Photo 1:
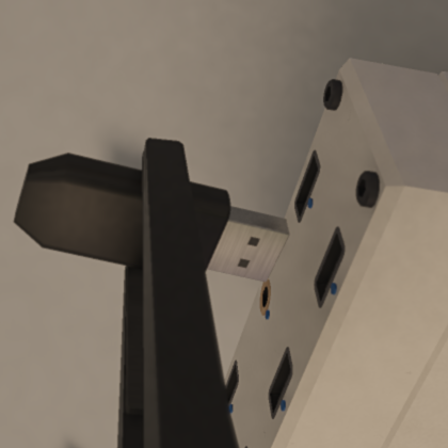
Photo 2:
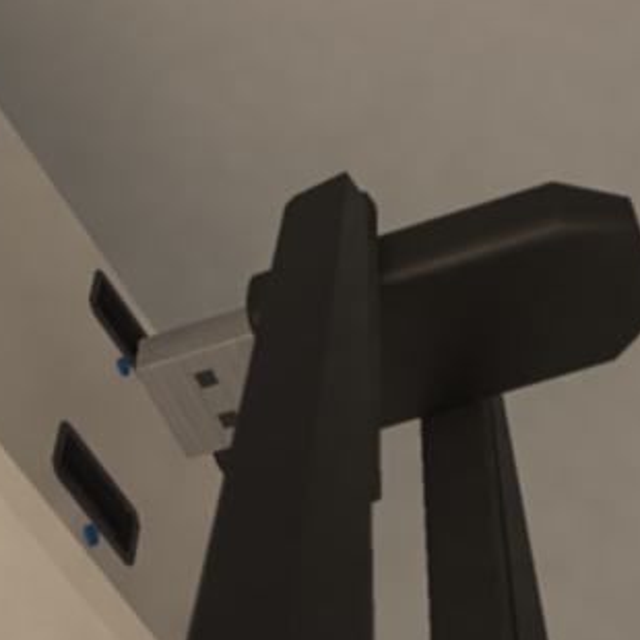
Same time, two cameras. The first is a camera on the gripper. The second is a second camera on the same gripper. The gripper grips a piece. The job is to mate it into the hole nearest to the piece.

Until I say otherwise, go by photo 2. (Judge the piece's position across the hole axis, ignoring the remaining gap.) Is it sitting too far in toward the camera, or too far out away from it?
Too far out away from it
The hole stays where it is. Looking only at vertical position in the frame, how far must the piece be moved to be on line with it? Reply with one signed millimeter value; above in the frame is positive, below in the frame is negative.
-6 mm
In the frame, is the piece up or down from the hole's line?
It's up from the line in the frame.
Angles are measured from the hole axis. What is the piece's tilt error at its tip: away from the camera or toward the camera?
The tip is off by 3° toward the camera.
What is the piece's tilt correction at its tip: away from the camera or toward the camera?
The tip needs 3° away from the camera.
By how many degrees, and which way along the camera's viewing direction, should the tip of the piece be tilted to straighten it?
3° away from the camera
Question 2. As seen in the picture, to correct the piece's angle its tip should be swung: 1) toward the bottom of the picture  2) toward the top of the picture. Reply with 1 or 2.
1
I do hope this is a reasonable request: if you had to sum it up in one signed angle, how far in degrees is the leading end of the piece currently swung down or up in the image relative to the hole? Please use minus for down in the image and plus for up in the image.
+4°
